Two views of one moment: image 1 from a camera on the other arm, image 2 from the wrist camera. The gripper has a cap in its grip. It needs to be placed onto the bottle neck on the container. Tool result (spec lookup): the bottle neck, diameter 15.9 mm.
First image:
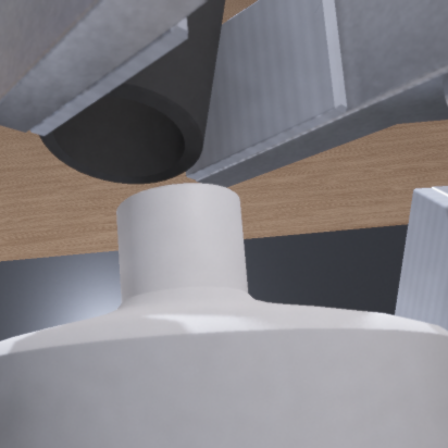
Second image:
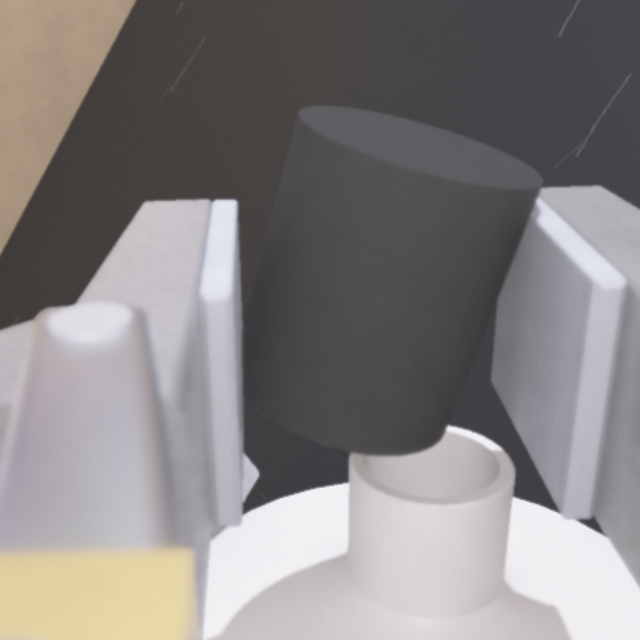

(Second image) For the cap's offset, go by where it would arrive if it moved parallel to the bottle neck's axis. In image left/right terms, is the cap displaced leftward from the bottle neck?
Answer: Yes
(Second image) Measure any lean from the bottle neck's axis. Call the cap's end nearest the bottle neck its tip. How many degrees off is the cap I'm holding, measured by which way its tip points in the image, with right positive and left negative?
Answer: -16°
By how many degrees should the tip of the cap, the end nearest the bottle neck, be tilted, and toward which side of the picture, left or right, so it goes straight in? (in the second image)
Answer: 16° to the right
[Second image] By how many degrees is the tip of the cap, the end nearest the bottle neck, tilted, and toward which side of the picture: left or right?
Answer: 16° to the left
